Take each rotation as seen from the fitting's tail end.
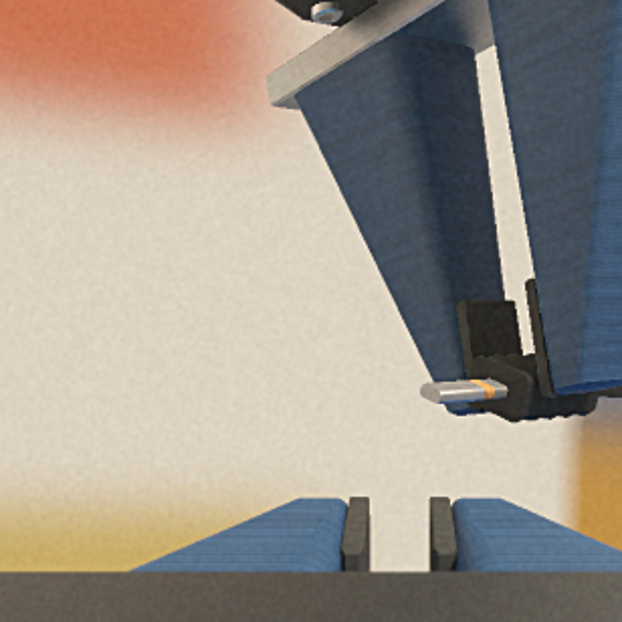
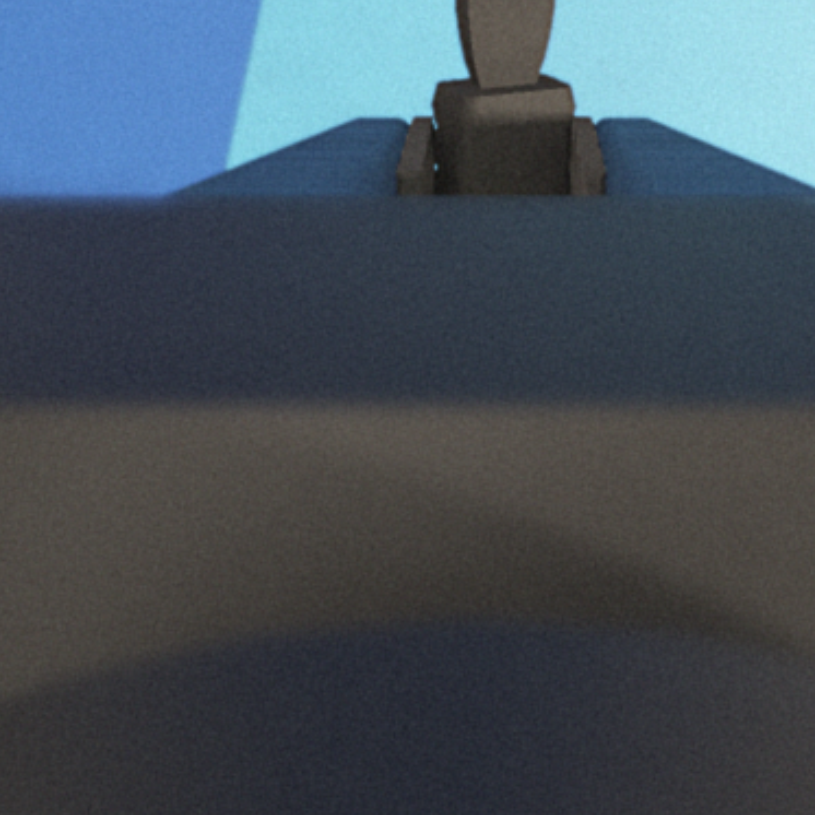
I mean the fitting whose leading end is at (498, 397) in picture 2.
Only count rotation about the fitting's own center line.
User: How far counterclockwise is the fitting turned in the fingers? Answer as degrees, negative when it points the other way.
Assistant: +27
